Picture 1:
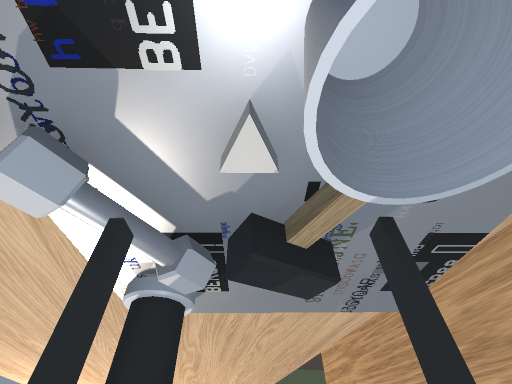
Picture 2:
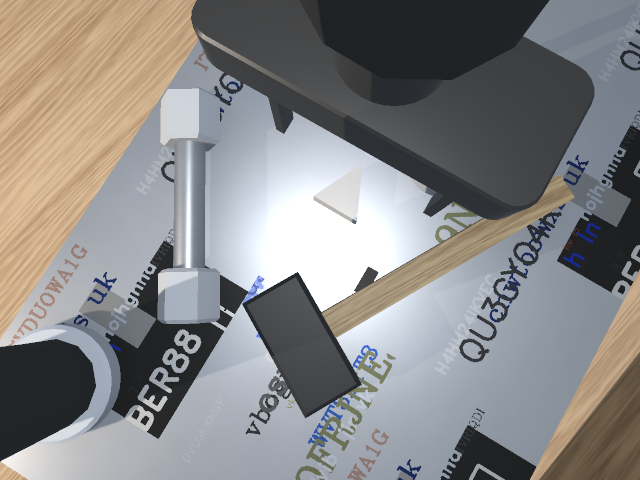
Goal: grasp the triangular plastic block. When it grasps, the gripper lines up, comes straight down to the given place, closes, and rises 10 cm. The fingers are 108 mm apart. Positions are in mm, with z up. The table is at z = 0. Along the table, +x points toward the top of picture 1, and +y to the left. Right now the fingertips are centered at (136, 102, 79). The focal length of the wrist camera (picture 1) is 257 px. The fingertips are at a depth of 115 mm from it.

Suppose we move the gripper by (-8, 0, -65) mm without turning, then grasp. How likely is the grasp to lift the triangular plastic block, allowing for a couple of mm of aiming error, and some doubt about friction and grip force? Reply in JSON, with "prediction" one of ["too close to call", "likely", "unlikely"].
{"prediction": "likely"}
